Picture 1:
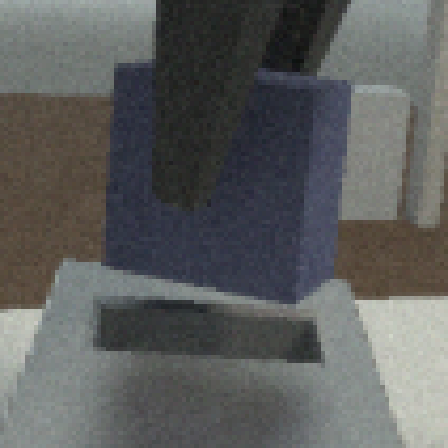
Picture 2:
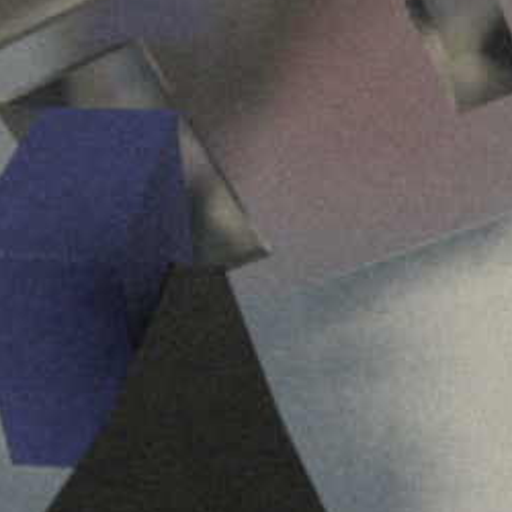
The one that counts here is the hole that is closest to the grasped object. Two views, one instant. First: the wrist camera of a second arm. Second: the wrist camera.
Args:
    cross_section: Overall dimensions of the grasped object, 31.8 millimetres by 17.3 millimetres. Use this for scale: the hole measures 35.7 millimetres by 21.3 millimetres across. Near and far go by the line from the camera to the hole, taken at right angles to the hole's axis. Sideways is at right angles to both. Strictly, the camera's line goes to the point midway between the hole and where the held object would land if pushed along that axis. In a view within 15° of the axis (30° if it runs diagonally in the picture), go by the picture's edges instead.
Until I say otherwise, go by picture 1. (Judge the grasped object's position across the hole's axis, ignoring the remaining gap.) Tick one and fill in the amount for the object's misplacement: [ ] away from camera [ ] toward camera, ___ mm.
Toward camera, 0.7 mm

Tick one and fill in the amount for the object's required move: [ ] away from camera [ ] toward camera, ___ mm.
Away from camera, 0.7 mm

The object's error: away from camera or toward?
Toward the camera.

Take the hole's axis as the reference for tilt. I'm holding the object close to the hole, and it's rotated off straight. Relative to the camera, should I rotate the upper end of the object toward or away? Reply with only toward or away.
toward

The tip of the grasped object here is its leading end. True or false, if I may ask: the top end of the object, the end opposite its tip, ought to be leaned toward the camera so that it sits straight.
True

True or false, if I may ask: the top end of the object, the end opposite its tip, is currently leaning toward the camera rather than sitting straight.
False

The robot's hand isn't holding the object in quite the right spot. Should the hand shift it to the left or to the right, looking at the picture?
It should shift it to the left.
